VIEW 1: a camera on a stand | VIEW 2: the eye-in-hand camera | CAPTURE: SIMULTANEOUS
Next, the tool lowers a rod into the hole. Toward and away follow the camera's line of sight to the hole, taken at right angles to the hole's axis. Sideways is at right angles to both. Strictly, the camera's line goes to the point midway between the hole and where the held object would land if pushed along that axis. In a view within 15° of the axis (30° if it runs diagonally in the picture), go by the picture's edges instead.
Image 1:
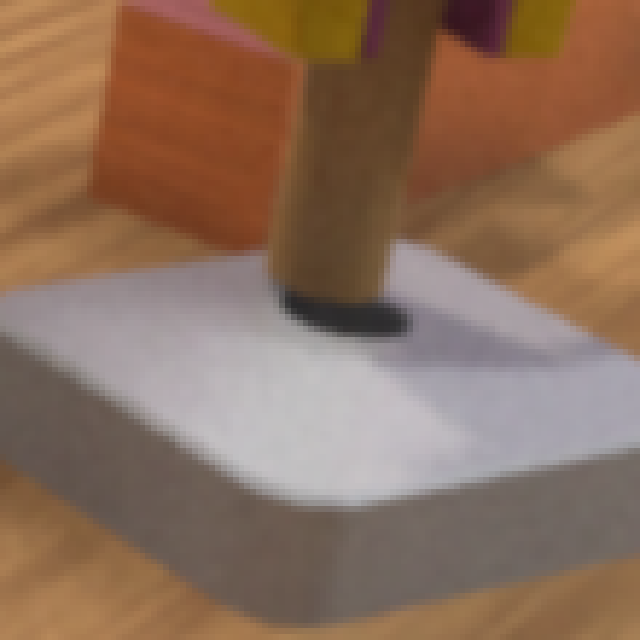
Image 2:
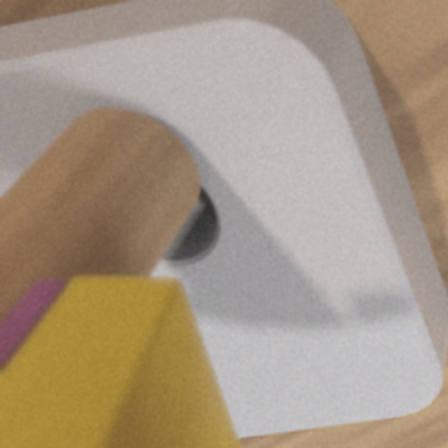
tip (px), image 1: (324, 277)
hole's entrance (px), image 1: (346, 312)
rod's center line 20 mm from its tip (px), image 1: (360, 100)
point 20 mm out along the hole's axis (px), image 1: (381, 134)
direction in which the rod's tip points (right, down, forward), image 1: [-0.15, 0.91, 0.39]
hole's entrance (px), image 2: (150, 212)
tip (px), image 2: (133, 167)
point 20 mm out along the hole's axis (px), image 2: (66, 332)
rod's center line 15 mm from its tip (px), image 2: (67, 253)
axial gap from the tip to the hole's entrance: 0.0014 m
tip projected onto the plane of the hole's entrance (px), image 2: (138, 161)
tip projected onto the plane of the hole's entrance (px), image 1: (321, 289)

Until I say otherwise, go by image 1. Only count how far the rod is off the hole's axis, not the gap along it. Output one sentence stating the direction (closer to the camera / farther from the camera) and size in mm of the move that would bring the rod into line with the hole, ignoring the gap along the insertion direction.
Move it 5.3 mm closer to the camera.

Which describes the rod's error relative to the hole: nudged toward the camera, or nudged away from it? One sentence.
It's nudged away from the camera.

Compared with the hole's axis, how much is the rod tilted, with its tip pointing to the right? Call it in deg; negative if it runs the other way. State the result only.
-1

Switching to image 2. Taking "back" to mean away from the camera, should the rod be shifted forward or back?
back

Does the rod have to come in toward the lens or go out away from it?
out
